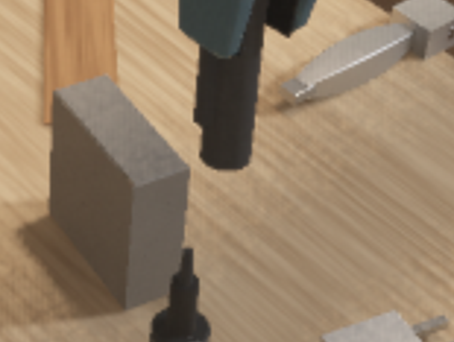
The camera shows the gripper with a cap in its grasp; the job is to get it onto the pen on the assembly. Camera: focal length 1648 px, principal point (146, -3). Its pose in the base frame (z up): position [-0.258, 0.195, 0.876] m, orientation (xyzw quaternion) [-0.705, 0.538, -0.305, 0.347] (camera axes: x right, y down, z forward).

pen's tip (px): (188, 249)
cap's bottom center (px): (225, 157)
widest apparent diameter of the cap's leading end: 51 px
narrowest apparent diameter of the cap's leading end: 28 px
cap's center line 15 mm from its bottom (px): (231, 91)
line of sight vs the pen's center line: 46.4 degrees
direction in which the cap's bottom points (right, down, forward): [-0.06, 0.88, 0.47]
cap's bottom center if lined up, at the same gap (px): (195, 177)
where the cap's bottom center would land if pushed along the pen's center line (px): (217, 229)
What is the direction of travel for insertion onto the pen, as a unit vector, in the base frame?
[0.00, 0.00, -1.00]
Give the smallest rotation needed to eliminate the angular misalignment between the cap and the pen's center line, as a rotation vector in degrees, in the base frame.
[1, -7, 0]
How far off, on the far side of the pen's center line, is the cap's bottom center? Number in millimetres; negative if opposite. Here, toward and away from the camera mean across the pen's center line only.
+6.6
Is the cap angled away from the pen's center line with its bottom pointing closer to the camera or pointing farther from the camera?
closer
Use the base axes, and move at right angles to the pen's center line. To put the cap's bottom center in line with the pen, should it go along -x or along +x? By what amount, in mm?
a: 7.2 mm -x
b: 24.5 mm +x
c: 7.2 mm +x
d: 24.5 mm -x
a
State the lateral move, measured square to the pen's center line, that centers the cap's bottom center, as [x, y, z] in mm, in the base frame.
[-7.2, 4.2, 0.0]
